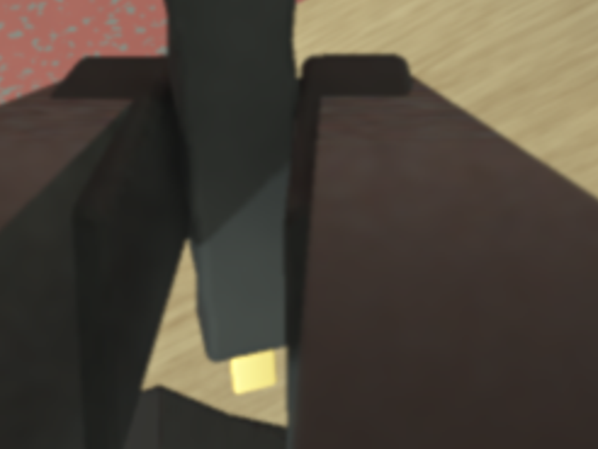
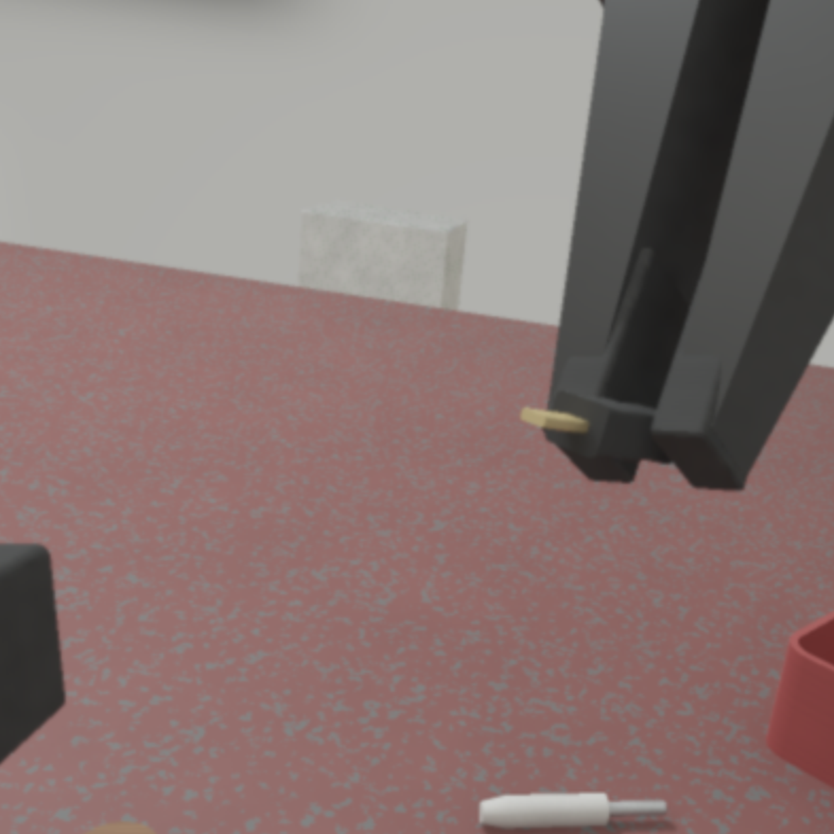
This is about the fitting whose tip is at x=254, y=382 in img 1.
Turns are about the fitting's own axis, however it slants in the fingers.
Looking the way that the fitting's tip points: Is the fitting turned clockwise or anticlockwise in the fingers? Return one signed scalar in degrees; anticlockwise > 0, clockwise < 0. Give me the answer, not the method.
15
